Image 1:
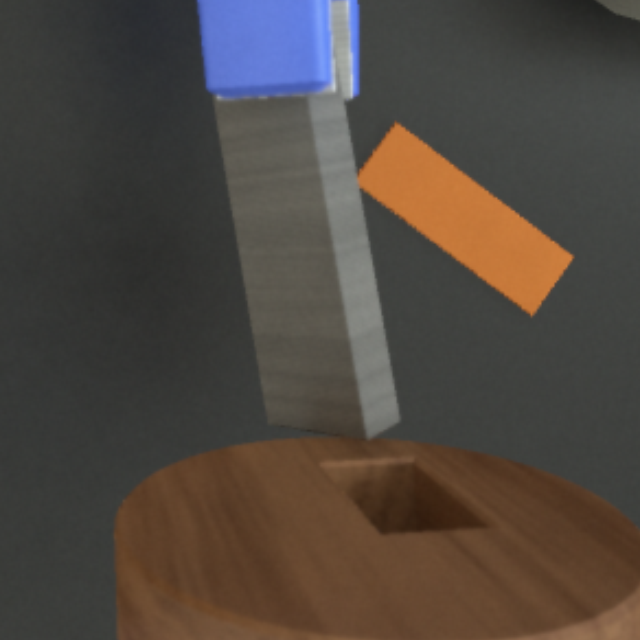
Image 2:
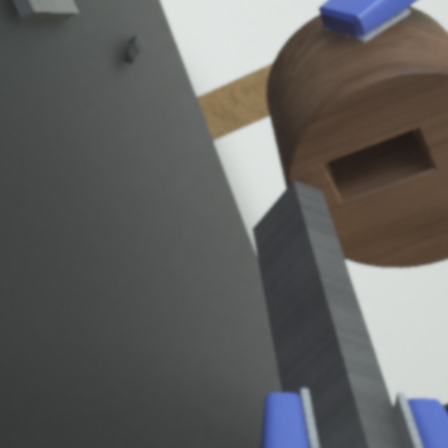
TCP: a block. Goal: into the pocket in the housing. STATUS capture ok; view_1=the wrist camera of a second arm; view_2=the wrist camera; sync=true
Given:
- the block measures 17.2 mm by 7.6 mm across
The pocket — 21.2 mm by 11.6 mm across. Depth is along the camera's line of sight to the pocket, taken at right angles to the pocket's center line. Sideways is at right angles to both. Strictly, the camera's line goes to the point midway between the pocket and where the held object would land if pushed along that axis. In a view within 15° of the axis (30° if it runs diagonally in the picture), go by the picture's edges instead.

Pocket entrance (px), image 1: x=399, y=491
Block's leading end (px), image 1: x=332, y=425
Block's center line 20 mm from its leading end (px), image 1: x=307, y=282
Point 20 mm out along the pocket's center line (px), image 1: x=391, y=314
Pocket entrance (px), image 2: x=378, y=167
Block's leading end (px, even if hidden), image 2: x=286, y=208
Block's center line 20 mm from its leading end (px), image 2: x=305, y=286
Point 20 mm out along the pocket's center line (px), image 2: x=409, y=232
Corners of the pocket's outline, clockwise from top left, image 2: x=323, y=164, x=418, y=129, x=434, y=169, x=342, y=202
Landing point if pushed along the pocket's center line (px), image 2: x=285, y=205
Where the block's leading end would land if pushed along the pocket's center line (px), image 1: x=332, y=433
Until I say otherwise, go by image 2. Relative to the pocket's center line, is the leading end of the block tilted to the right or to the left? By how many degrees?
1 degree left
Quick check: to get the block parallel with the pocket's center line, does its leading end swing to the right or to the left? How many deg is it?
1 degree right
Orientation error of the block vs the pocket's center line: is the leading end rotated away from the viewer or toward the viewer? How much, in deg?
7 degrees toward
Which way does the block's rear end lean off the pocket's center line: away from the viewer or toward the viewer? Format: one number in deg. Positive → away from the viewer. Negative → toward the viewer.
7
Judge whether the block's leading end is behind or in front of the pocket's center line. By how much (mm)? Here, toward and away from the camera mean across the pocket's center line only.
3 mm behind
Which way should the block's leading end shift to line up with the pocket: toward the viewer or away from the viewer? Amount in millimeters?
3 mm toward
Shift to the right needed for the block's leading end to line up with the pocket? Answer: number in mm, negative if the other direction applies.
22
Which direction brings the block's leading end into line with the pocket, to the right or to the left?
Right
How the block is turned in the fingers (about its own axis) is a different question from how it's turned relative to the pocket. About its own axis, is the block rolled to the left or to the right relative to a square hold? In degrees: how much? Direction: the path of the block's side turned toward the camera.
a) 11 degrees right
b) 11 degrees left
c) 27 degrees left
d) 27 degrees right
d
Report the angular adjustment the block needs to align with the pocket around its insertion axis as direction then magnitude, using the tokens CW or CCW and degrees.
CW 35
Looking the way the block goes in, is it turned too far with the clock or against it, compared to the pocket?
Against it
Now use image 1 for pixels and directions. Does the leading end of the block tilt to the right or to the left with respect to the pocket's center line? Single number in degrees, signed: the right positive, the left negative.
7
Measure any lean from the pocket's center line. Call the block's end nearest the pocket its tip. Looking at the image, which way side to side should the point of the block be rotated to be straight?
Left
